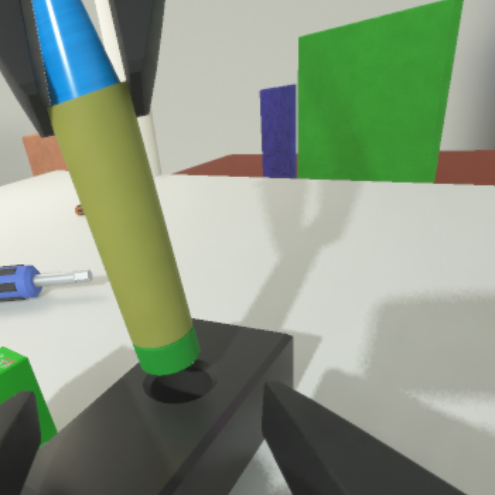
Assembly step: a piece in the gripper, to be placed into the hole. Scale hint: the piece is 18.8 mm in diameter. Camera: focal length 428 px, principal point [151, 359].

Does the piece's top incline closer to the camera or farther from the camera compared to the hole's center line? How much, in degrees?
closer, 0.3 degrees
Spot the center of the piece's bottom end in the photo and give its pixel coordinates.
[170, 358]
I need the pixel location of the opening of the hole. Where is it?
[180, 379]
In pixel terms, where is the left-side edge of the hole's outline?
[149, 385]
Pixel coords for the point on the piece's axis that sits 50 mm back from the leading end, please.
[118, 195]
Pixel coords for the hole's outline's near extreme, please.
[183, 398]
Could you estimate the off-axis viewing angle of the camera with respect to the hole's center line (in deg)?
54.7 degrees
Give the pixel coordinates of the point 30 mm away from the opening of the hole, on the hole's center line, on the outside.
[164, 293]
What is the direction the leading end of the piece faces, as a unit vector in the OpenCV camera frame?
[0.28, 0.80, 0.52]
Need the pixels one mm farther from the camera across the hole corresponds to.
1.8
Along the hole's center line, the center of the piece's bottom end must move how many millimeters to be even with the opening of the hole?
8.2 mm
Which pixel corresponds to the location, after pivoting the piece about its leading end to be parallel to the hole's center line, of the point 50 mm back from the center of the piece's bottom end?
[138, 189]
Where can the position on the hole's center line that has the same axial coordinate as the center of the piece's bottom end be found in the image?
[176, 357]
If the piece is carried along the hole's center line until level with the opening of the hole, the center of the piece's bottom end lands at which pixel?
[174, 380]
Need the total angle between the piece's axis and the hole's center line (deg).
6.0 degrees
